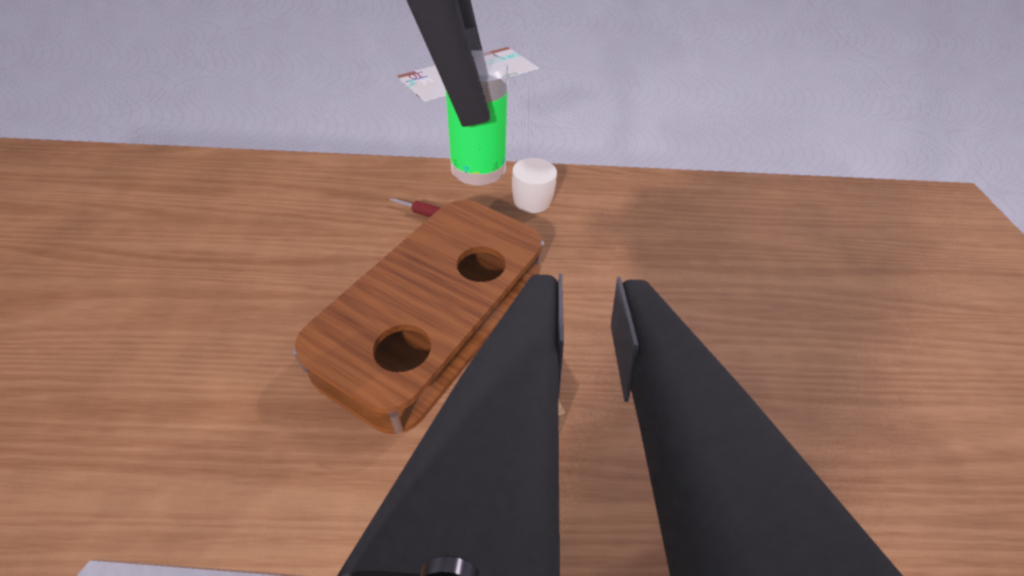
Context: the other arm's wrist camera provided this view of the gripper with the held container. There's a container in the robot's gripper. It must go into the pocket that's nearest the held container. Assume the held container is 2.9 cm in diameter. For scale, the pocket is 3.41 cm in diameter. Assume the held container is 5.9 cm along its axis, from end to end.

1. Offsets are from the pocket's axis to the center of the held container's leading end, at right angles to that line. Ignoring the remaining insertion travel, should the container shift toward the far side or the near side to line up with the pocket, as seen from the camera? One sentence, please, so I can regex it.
It should shift toward the far side.
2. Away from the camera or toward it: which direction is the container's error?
Toward the camera.
